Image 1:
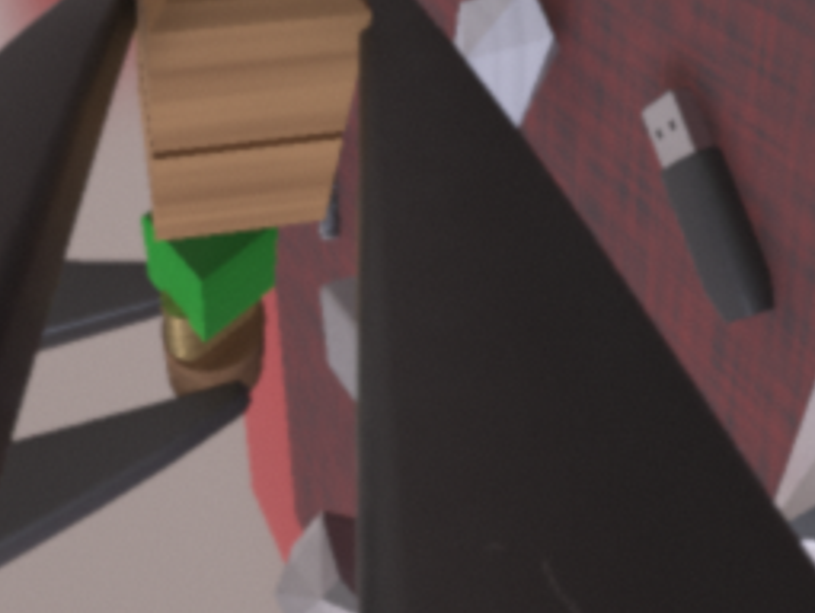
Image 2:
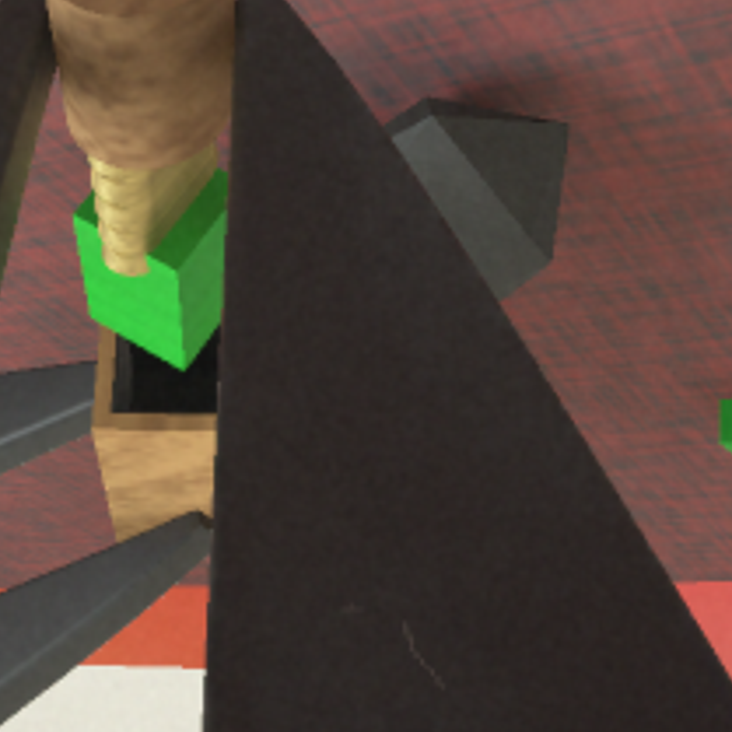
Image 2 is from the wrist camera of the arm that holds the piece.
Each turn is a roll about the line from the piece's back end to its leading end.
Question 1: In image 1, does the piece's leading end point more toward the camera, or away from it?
toward

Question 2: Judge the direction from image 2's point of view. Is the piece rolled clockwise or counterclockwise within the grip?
clockwise

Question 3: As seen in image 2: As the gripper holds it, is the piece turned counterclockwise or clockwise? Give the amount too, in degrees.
31° clockwise

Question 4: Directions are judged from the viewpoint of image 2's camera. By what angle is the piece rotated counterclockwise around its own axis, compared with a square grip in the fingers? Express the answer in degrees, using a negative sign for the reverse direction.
-31

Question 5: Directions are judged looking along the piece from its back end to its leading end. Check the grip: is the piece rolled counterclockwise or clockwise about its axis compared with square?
clockwise
